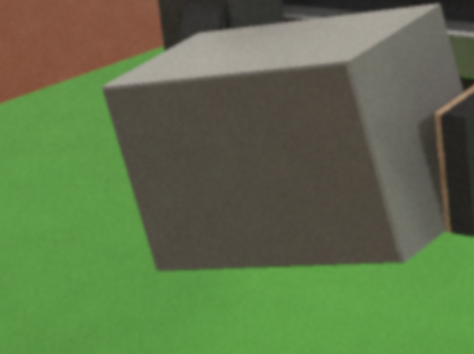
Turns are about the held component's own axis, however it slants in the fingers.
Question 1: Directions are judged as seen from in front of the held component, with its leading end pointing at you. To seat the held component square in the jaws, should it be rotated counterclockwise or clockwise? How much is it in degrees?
Clockwise, 11°
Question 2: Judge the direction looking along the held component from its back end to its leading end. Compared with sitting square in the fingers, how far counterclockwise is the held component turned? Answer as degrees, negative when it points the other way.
-11
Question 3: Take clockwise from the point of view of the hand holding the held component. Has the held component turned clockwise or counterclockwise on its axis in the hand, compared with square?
Clockwise
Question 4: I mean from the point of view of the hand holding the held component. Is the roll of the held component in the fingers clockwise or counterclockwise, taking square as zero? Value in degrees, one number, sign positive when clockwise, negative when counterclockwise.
11
